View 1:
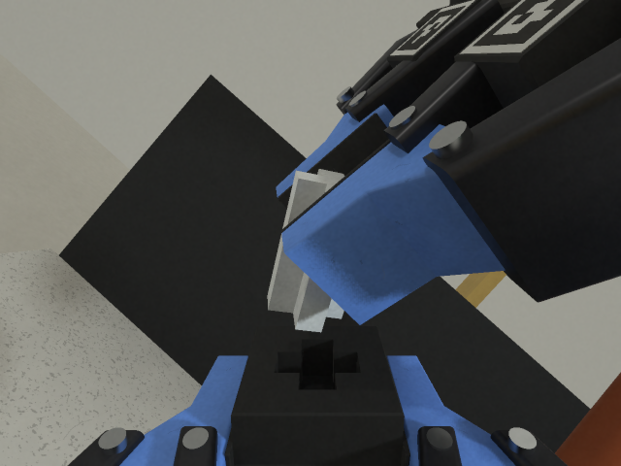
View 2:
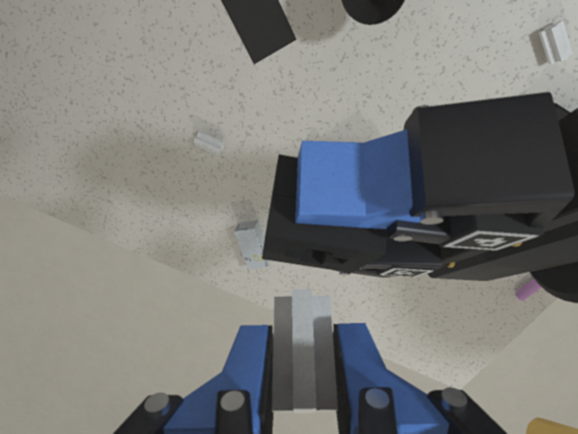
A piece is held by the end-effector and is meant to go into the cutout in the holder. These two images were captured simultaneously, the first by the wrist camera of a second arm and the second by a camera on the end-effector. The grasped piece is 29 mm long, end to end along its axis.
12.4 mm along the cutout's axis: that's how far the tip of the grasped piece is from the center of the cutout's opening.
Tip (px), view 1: (304, 307)
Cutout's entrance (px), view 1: (317, 361)
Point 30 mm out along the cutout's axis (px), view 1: (317, 233)
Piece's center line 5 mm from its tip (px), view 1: (309, 288)
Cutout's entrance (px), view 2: (315, 257)
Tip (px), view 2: (302, 299)
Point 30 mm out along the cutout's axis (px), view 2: (303, 364)
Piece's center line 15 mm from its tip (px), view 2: (303, 352)
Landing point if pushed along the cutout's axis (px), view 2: (307, 258)
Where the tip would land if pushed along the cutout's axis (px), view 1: (304, 356)
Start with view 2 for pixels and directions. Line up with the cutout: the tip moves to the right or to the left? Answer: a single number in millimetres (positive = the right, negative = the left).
2.5
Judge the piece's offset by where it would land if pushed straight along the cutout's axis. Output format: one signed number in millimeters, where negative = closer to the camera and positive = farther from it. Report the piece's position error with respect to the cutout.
2.6
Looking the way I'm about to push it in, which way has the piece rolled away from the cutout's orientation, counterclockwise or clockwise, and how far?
Counterclockwise, 9°.
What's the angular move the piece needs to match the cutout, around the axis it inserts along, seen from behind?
9 degrees clockwise
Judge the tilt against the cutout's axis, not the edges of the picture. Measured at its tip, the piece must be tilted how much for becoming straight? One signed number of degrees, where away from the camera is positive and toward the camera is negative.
-13°
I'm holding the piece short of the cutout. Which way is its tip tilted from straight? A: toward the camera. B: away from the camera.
B
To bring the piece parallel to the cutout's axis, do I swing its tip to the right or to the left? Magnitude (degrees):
8° right
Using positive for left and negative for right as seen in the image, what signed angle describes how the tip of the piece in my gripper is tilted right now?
8°
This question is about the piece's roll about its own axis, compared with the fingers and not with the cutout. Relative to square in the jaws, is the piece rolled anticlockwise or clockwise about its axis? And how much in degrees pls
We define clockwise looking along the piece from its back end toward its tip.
0°
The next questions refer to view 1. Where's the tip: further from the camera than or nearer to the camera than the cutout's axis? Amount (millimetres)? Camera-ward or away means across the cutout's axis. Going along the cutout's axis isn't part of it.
2.2 mm further
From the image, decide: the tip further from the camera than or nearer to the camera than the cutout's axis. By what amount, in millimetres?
2.2 mm further
